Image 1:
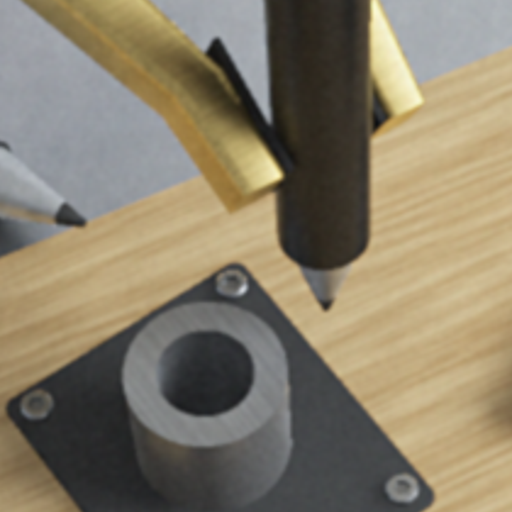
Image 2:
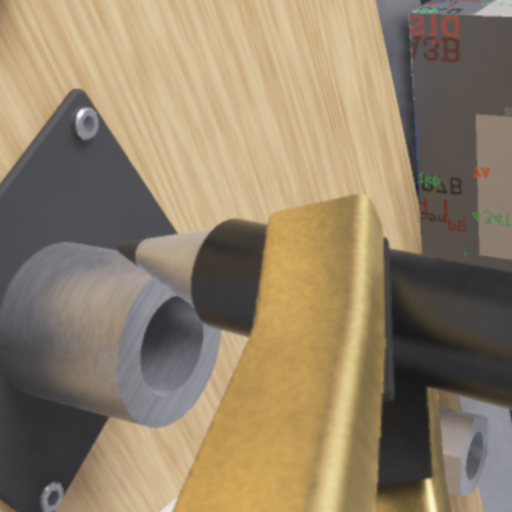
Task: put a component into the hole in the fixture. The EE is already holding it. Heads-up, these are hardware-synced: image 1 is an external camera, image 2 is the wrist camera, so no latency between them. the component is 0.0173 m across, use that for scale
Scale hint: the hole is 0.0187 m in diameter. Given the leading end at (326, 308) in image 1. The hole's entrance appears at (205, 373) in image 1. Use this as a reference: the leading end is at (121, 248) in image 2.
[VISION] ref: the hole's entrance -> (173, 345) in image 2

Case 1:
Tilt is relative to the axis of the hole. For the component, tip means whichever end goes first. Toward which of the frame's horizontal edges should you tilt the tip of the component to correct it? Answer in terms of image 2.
Toward the bottom edge
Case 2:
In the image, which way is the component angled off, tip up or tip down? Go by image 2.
Tip up
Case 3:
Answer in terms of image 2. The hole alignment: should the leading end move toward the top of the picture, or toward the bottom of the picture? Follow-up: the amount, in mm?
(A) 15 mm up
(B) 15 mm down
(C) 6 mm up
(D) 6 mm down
B
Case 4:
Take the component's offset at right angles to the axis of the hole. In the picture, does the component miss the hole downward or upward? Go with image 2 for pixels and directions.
It misses upward in the picture.
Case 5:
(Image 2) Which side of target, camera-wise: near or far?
Near.
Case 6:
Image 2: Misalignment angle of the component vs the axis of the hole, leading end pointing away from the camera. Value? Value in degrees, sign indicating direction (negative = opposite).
+5
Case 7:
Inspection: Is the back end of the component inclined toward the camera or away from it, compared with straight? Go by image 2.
The back end is inclined 5° toward the camera.
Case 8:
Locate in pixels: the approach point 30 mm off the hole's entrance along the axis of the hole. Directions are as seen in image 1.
(195, 289)
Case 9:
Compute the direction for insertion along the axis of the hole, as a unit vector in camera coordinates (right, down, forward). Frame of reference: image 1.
[-0.01, 0.42, 0.91]
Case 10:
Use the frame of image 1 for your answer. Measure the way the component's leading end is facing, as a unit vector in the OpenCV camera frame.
[0.00, 0.50, 0.87]
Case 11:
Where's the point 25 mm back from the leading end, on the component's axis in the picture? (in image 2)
(239, 276)
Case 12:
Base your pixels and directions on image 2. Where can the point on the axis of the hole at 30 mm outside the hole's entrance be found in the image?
(314, 376)
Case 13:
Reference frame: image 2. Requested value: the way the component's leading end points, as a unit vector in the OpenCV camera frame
[-0.85, -0.17, 0.50]
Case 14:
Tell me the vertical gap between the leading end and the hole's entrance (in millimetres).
1
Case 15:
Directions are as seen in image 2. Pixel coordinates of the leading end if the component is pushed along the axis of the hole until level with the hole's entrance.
(115, 247)
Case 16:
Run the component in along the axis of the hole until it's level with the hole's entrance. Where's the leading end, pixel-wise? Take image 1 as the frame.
(326, 311)
